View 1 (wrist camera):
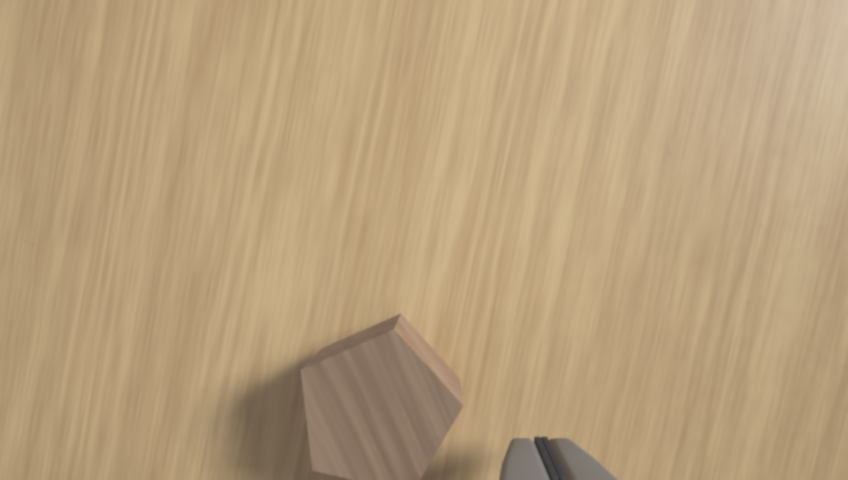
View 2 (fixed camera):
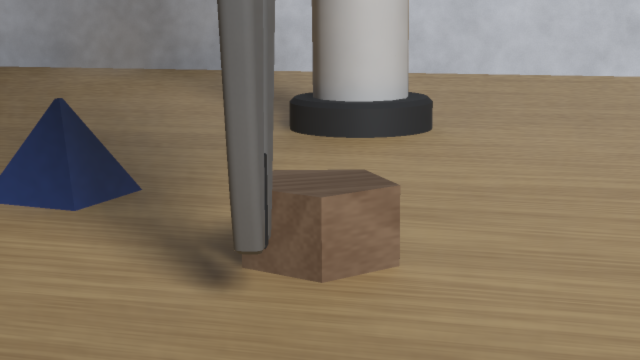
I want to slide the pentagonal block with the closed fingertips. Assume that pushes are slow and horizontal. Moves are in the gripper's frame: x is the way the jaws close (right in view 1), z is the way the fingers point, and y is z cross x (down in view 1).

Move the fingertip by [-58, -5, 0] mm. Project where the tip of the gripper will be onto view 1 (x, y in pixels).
[354, 432]

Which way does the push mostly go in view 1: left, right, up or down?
left

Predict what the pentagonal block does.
It slides, and turns clockwise by about 50° (seen from above).

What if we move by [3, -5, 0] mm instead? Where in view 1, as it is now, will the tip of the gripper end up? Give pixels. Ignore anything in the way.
[551, 432]

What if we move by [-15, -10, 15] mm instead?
[486, 399]

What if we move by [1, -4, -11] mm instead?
[550, 450]
